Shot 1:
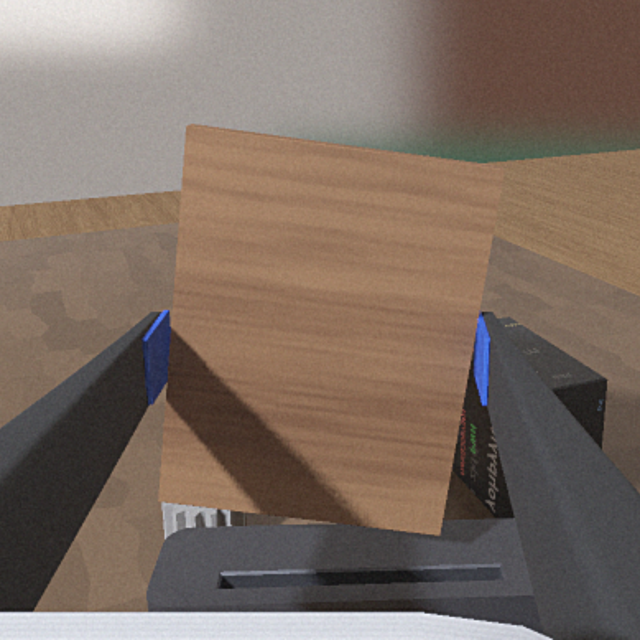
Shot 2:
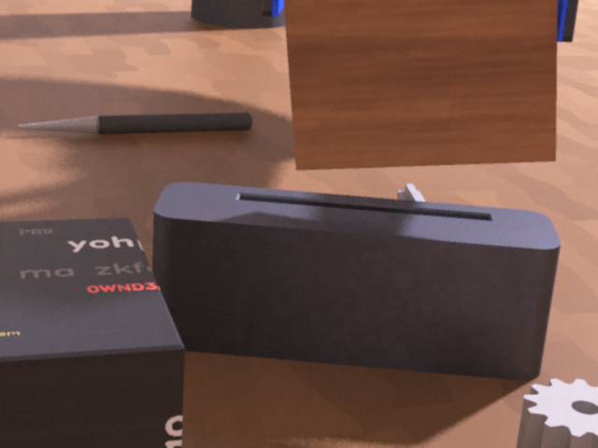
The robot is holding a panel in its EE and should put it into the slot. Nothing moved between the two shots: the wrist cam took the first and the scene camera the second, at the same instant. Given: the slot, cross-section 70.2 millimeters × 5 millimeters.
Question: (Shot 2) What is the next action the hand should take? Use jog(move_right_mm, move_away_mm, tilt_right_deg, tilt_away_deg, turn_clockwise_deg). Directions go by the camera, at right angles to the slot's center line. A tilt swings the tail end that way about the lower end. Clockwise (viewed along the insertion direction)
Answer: jog(-15.3, 3.5, 8, 1, -3)
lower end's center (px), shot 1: [300, 514]
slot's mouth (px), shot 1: [362, 575]
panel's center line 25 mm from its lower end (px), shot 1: [312, 423]
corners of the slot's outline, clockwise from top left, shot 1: [221, 573], [499, 565], [503, 578], [218, 587]
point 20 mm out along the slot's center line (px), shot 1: [361, 505]
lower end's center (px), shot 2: [424, 163]
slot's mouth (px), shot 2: [363, 206]
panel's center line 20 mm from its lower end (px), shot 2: [421, 91]
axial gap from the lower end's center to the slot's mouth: 15 mm
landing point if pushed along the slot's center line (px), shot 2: [418, 216]
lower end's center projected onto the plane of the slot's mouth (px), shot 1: [302, 566]
